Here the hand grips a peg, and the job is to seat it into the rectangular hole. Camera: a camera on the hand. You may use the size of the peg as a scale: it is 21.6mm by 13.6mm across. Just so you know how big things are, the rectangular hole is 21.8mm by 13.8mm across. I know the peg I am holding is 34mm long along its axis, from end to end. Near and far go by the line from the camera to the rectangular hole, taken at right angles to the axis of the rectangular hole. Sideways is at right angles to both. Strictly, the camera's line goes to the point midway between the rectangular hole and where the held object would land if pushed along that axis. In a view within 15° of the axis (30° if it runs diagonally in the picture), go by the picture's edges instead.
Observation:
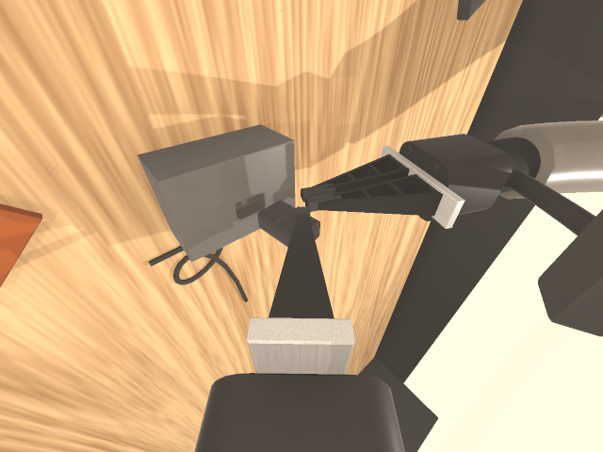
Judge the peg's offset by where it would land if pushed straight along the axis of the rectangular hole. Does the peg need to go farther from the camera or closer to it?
Closer to the camera, by 5.3 mm.

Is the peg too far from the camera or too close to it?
Too far from the camera, by 5.3 mm.

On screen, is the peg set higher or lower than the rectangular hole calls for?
higher

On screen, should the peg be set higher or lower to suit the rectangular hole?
lower

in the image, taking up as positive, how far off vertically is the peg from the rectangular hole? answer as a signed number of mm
+4.7 mm

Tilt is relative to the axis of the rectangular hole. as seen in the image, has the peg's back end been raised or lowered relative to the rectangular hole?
it's been raised.

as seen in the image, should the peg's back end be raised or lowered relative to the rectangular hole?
it should be lowered.
